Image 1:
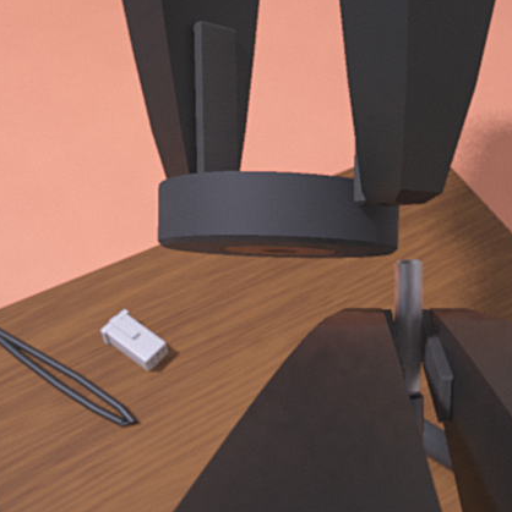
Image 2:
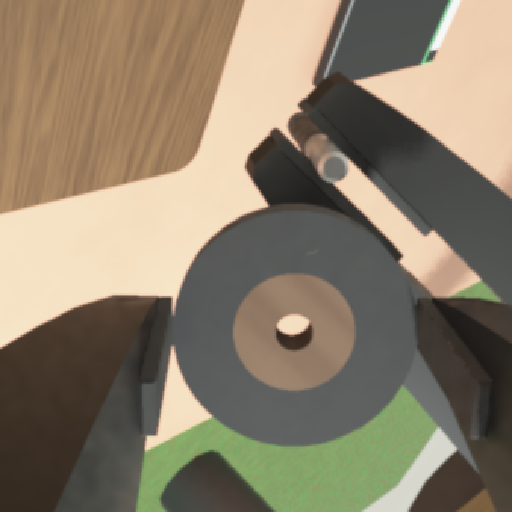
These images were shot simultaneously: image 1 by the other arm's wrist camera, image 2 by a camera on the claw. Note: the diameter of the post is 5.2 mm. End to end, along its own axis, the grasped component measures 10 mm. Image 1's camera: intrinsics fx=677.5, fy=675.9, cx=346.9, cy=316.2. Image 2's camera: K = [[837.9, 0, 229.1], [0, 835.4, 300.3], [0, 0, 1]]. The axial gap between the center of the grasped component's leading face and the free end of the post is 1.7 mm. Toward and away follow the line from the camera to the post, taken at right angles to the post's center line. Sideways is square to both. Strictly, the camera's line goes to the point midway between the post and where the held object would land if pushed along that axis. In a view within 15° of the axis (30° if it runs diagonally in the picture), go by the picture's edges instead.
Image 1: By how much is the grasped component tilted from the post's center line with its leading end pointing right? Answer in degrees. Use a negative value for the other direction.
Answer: -1

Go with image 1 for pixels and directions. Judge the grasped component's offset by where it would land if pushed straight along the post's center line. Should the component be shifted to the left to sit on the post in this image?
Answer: No

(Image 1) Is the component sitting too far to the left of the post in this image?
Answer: Yes

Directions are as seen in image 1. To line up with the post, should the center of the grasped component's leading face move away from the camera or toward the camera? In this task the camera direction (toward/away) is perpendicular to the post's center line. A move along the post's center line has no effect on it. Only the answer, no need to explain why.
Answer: away

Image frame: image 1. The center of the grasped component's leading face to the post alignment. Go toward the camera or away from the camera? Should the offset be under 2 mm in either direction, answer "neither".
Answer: away

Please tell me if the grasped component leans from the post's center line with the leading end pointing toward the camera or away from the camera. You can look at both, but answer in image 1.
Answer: toward

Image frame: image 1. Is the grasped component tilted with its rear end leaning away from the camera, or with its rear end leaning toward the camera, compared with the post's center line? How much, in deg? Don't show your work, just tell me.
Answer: away, 4 deg
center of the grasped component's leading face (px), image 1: (279, 251)
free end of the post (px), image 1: (408, 259)
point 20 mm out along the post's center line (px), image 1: (409, 150)
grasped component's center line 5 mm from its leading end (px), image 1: (280, 221)
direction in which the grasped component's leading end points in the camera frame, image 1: [-0.02, 1.00, 0.03]
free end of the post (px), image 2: (334, 167)
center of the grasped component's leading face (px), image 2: (292, 317)
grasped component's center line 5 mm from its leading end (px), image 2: (293, 325)
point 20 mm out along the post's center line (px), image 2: (351, 190)
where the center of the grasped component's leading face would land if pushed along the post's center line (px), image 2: (291, 314)
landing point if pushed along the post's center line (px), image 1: (280, 261)

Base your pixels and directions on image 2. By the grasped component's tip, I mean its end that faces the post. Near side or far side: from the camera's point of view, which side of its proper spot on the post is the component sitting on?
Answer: Far side
